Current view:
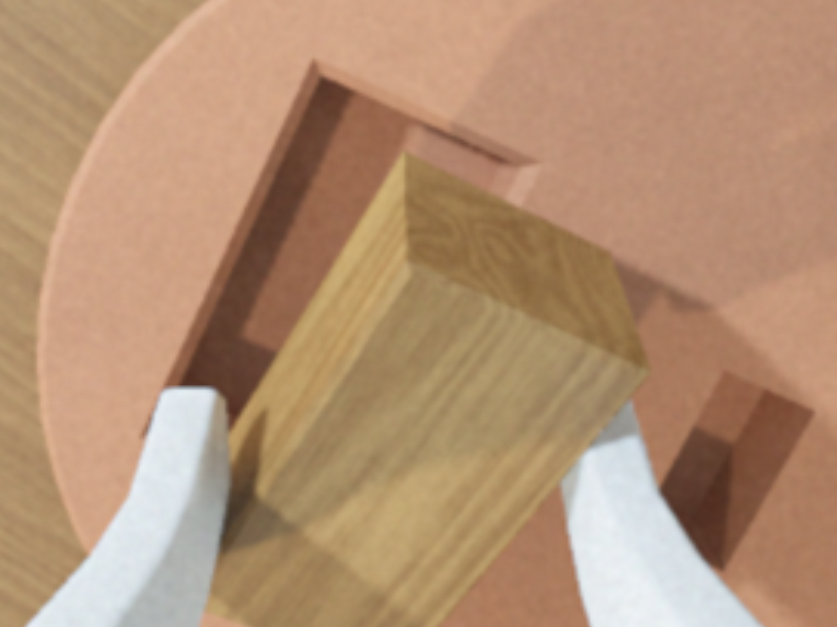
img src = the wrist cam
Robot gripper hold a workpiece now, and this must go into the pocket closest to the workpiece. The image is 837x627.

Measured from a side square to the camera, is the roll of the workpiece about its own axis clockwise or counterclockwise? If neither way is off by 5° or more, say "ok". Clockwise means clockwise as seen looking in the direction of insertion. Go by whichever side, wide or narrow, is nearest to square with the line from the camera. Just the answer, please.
clockwise
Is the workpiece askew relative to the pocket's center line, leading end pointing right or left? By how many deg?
right, 1.6°
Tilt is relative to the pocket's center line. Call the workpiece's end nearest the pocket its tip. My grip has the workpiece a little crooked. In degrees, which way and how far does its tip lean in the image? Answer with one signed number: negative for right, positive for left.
-1.6°
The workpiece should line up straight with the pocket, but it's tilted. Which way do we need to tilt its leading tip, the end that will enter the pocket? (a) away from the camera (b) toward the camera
a
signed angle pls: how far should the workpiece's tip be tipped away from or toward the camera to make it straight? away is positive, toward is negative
+16.2°
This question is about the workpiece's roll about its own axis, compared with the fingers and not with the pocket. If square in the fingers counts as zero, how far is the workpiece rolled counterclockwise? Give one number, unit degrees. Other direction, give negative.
-28.6
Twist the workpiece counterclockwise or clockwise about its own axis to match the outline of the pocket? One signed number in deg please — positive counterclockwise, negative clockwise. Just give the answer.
+3.2
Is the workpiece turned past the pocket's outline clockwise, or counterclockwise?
clockwise
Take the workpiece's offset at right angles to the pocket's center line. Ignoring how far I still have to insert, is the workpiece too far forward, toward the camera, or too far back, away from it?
It's too far back.
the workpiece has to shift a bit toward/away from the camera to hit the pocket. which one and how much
toward, 4.3 mm
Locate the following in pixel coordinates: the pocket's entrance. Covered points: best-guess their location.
(336, 304)
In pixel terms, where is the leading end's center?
(399, 357)
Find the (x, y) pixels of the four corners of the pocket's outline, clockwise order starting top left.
(320, 75), (524, 169), (351, 514), (156, 433)
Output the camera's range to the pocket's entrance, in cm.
14.9 cm
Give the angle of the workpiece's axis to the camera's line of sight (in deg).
38.5°
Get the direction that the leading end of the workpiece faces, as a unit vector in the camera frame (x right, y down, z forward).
[0.00, -0.45, 0.89]
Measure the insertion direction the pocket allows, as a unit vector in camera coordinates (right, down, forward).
[-0.03, -0.18, 0.98]
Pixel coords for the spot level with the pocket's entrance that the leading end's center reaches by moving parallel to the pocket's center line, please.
(397, 331)
